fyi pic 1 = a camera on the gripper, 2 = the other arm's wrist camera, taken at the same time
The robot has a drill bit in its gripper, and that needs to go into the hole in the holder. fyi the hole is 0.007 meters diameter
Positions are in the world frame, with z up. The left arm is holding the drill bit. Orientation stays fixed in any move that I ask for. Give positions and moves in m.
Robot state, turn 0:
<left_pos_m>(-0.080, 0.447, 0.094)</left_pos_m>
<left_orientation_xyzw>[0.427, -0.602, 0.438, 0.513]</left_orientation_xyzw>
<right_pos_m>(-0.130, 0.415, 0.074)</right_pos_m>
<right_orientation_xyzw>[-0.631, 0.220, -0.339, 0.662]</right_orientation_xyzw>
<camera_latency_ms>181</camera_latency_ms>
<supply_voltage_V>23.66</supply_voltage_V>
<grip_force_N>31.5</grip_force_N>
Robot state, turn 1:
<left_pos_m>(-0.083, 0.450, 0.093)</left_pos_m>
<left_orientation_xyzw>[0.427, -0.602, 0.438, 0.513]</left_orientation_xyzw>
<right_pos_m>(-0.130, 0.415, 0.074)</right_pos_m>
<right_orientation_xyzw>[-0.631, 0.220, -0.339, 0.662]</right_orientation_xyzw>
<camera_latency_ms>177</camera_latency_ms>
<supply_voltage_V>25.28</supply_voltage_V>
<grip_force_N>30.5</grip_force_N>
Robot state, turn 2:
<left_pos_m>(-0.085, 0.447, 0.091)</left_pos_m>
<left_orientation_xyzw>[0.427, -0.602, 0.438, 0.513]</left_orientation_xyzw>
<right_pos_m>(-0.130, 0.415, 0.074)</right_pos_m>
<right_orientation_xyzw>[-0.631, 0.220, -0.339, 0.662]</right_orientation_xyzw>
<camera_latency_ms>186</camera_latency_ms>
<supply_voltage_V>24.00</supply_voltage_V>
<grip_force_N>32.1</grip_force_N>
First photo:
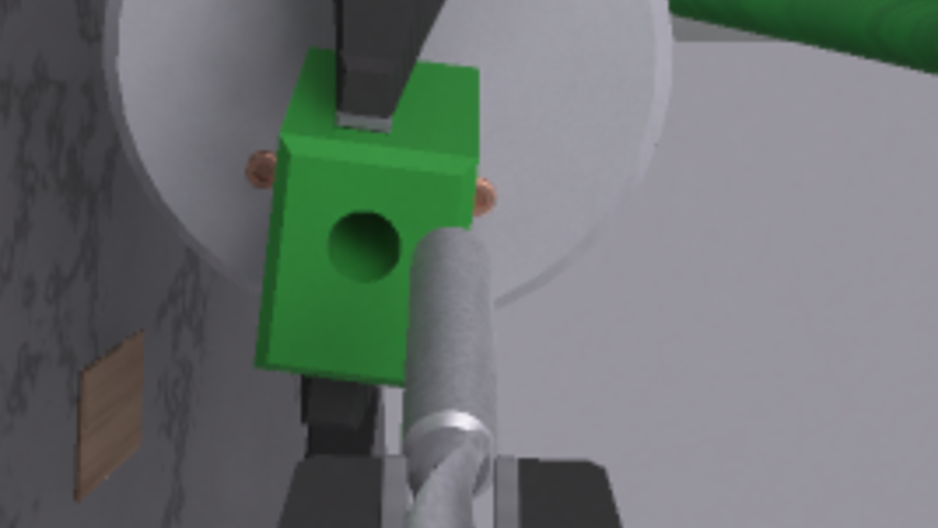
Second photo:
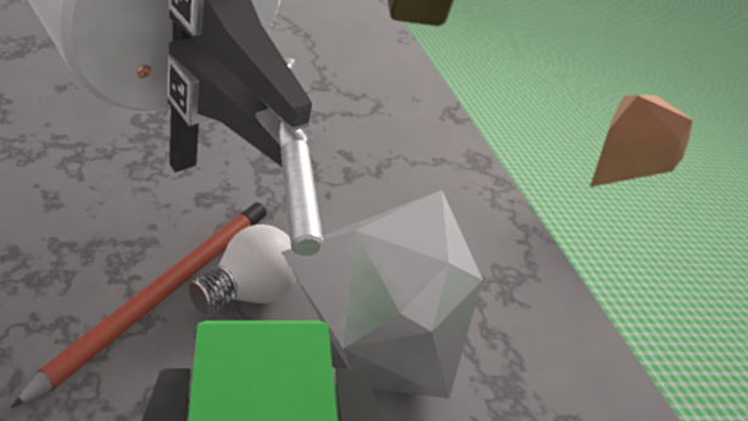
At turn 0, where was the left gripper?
(-0.080, 0.447, 0.094)
